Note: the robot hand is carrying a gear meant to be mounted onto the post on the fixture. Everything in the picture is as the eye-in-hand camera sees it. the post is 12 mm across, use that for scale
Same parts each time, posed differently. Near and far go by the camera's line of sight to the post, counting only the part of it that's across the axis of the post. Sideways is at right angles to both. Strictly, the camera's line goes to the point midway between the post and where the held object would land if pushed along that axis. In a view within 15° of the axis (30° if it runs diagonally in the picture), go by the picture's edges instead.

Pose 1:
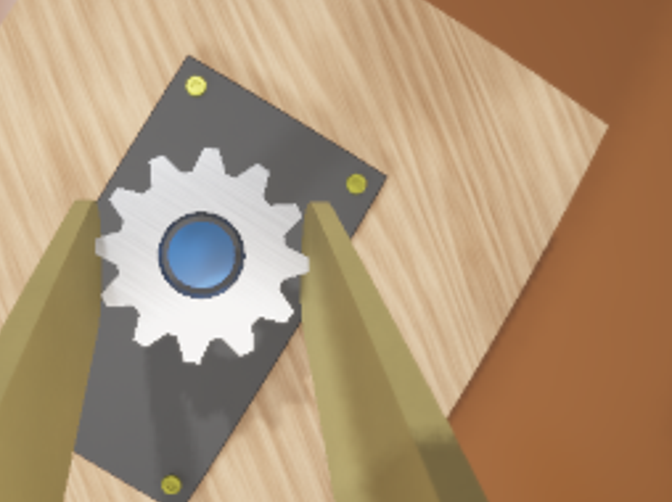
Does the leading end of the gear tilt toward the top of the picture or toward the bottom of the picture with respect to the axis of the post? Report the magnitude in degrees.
0°
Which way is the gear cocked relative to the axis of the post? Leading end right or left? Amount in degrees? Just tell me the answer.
0°
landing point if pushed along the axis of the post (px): (201, 254)
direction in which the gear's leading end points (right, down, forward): [-0.01, 0.00, 1.00]

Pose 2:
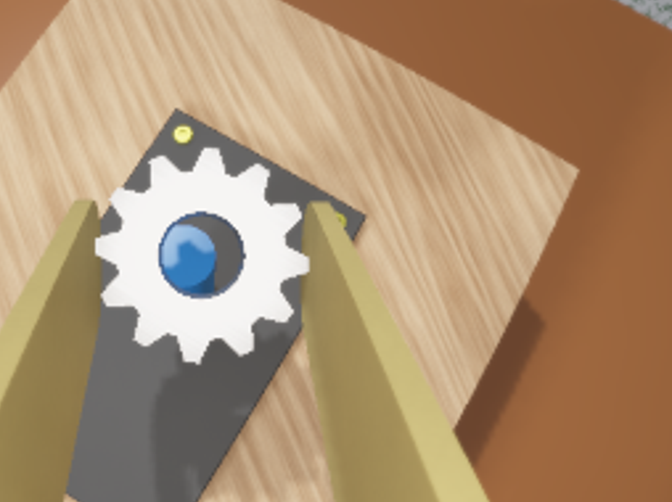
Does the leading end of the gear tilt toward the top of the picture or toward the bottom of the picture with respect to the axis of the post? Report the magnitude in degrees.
15° up
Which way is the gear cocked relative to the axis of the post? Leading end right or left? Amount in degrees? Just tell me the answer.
1° left
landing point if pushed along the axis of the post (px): (202, 276)
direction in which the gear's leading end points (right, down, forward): [-0.01, 0.00, 1.00]

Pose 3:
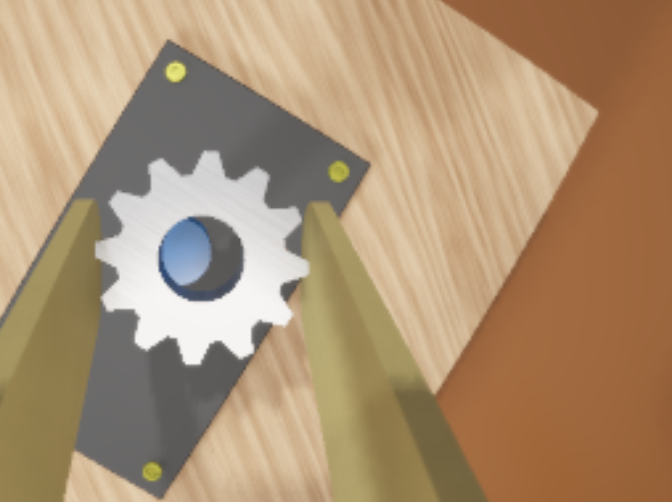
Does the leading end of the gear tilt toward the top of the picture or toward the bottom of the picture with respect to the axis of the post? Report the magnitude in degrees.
0°
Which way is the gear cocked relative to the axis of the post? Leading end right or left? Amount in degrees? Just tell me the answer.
0°
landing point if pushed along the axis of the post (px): (201, 248)
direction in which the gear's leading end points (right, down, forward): [-0.01, -0.06, 1.00]

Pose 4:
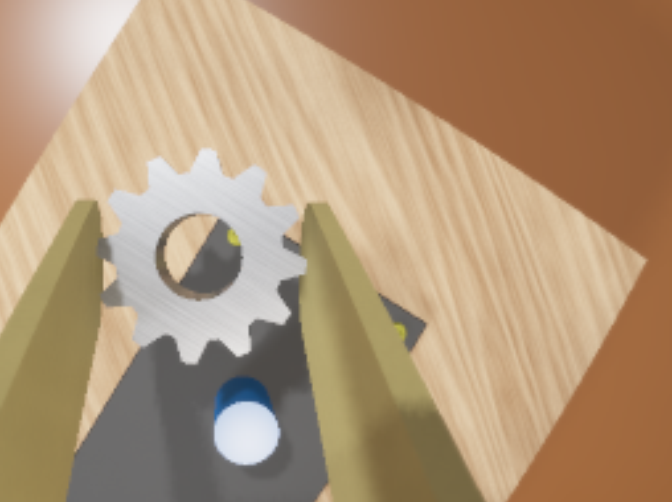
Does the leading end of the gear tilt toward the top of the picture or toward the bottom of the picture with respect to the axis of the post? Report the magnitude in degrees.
1° up
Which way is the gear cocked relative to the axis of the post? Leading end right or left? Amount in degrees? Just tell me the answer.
2° right
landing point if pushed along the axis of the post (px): (205, 253)
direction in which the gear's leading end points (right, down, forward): [0.05, -0.02, 1.00]

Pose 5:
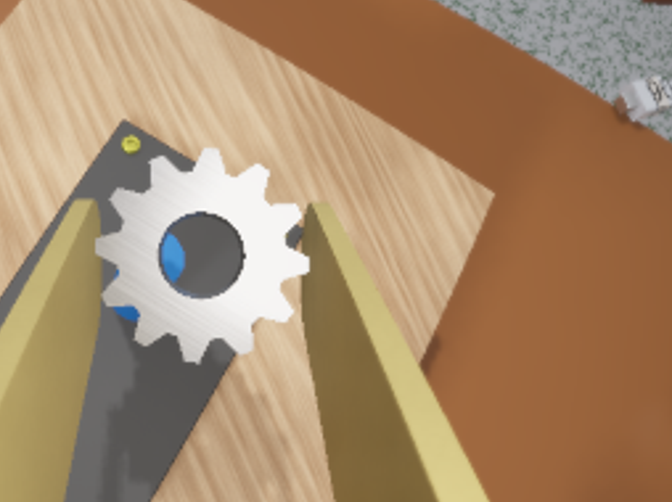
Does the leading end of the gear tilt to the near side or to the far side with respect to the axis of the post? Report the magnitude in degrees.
20° to the far side
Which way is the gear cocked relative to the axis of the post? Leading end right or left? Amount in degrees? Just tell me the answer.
1° right
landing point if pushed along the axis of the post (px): (181, 286)
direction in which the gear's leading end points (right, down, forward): [-0.01, 0.00, 1.00]

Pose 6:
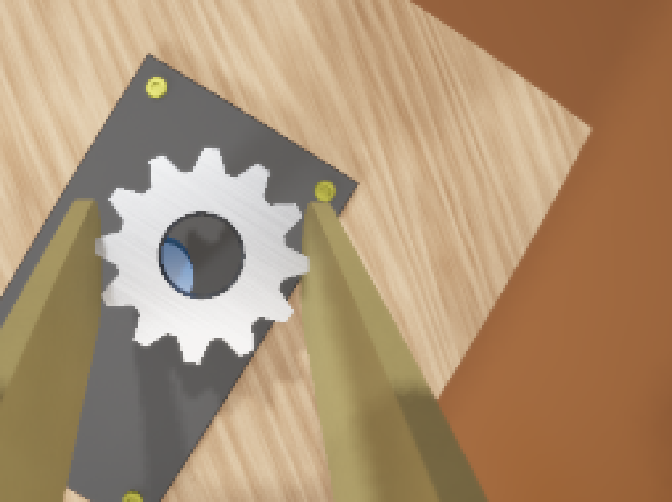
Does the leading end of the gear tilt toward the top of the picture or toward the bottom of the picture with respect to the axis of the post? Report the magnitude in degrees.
3° down
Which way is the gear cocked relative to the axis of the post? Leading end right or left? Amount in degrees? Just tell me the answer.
1° right
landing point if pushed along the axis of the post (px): (201, 254)
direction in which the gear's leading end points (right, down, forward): [-0.01, 0.00, 1.00]

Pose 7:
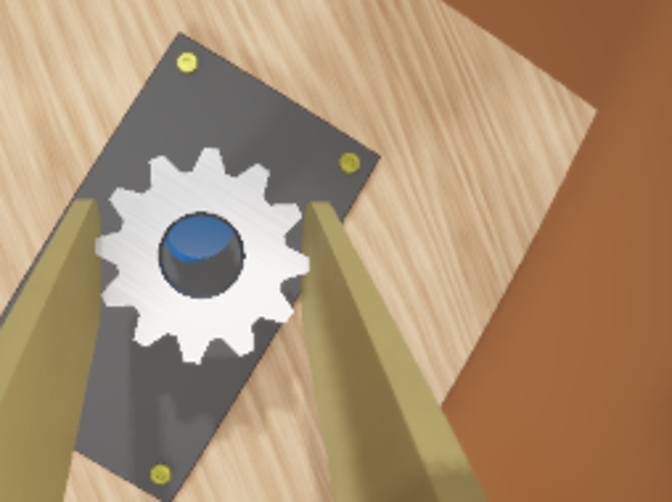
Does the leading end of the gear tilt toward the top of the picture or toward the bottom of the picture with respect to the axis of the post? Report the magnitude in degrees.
2° up
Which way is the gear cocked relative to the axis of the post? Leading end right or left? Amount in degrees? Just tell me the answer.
3° right
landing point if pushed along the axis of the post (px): (199, 256)
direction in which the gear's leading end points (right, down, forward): [-0.01, 0.00, 1.00]

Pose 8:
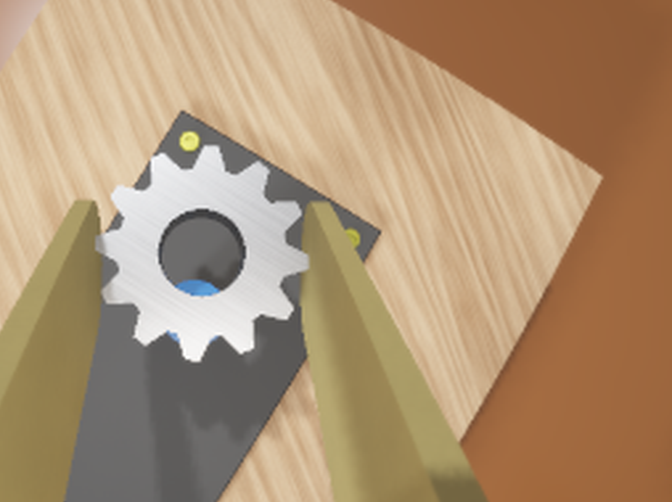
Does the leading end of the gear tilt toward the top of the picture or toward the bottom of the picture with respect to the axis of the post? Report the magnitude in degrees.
0°
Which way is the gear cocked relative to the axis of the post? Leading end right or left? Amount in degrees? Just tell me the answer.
1° left
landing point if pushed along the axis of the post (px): (200, 259)
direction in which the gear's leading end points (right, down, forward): [-0.02, 0.05, 1.00]
